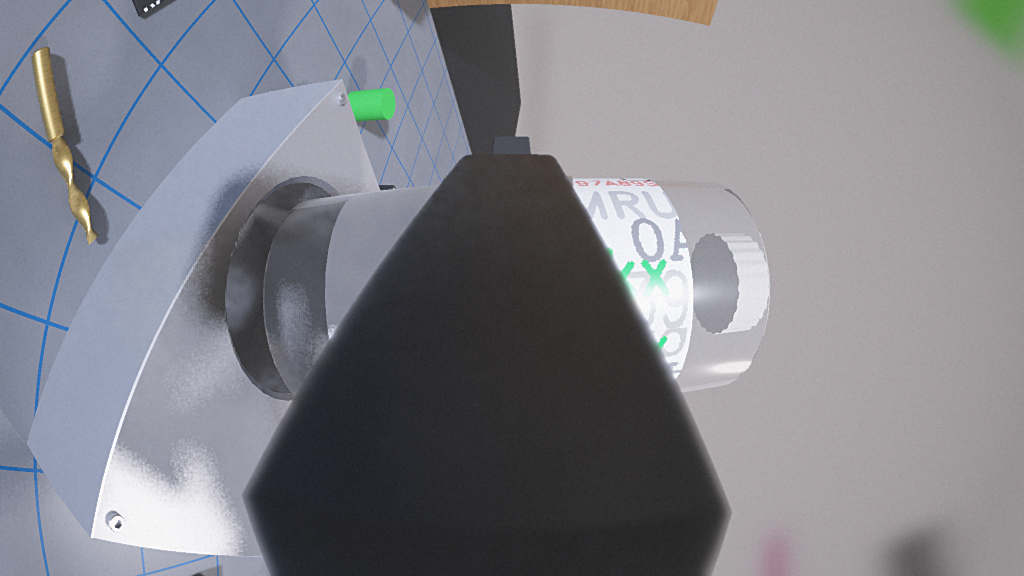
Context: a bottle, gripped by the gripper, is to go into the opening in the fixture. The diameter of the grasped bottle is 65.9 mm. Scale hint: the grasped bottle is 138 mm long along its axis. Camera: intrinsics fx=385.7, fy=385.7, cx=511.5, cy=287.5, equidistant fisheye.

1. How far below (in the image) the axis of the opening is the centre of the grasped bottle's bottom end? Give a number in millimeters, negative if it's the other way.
+5
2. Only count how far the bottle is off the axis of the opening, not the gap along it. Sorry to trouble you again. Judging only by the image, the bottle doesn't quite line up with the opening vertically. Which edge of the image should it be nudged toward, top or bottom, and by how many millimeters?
Top, 5 mm
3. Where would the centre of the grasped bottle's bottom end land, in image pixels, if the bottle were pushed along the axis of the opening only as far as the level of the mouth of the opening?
(297,303)
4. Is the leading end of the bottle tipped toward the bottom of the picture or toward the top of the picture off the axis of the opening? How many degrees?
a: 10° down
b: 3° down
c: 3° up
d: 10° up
a
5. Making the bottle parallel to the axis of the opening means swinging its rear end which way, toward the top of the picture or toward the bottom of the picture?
Down
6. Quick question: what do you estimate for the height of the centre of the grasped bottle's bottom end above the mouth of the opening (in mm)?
8
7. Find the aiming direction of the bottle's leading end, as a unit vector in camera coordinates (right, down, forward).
[-1.00, 0.06, -0.03]
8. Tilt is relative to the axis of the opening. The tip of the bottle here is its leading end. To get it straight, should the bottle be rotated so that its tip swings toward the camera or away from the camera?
Away from the camera
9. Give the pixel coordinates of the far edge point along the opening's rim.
(357,298)
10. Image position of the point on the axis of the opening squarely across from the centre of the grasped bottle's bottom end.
(327,292)
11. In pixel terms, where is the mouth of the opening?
(307,289)
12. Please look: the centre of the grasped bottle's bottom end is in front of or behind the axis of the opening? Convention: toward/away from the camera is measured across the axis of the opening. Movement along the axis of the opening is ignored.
In front
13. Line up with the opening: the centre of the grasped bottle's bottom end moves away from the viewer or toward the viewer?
Away
